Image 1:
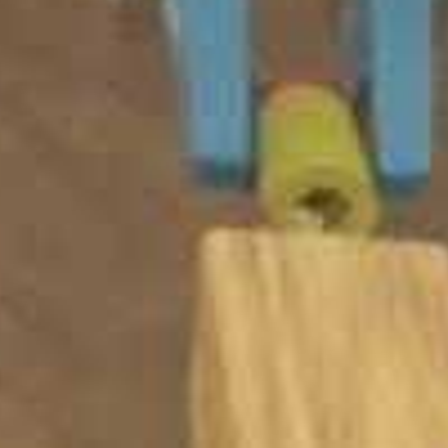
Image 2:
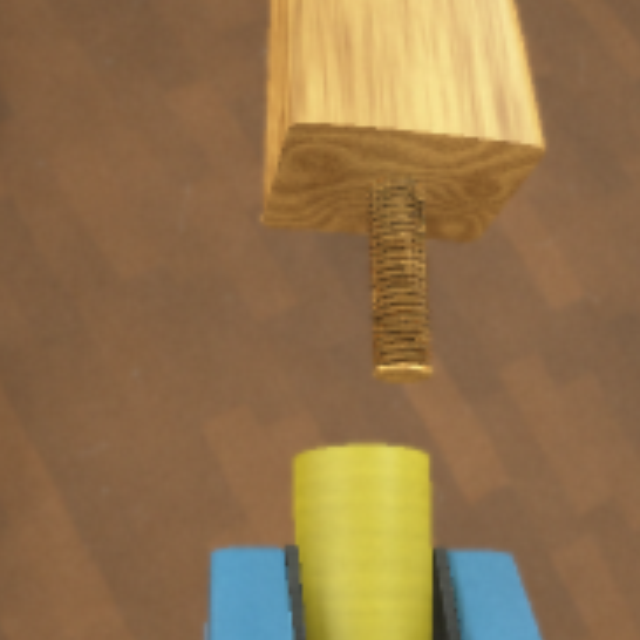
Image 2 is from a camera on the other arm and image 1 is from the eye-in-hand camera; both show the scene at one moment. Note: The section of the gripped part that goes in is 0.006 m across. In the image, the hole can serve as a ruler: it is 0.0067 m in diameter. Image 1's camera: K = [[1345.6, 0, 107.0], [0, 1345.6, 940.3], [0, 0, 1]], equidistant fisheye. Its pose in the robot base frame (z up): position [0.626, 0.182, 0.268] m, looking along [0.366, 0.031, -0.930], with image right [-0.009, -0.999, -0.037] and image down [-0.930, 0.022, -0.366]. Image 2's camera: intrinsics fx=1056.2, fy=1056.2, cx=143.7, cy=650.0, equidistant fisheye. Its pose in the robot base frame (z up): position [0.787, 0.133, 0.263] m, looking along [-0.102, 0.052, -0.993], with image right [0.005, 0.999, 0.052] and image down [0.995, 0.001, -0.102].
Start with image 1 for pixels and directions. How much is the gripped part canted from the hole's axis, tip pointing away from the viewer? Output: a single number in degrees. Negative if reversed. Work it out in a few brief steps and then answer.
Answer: If it were straight, the gripped part would be seen about 34° from end-on
It's seen about 34° from end-on
Its rear end leans 34 - 34 = 0°
Answer: 0

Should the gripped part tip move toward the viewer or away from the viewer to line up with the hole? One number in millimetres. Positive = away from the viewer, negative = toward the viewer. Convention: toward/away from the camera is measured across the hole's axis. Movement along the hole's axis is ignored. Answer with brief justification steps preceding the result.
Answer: Image 1: tip at (299,228), hole at (322,212)
Image 2: tip at (402,376), hole at (361,459)
Let g be the gap along the axis, d the offset away from image 1's camera, and s the offset to the right in image 1
s ≈ -3.0 mm
In image 1 it looks 1.4 mm out along the axis: 0.55 g + 0.84 d + 0.01 s = 1.4
In image 2 it looks 8.1 mm out along the axis: 0.98 g - 0.17 d + 0.09 s = 8.1
Solving: g = 7.9 mm, d = -3.5 mm
Answer: 3.5
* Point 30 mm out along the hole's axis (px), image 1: (355,364)
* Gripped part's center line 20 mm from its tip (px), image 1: (315,331)
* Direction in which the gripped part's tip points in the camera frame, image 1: [0.01, -0.89, 0.45]
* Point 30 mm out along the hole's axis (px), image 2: (348,181)
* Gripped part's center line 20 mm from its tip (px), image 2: (394,191)
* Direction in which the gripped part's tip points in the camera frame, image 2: [-0.02, 1.00, -0.01]
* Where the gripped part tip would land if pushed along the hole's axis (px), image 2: (406,455)
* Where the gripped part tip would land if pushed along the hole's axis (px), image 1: (292,193)
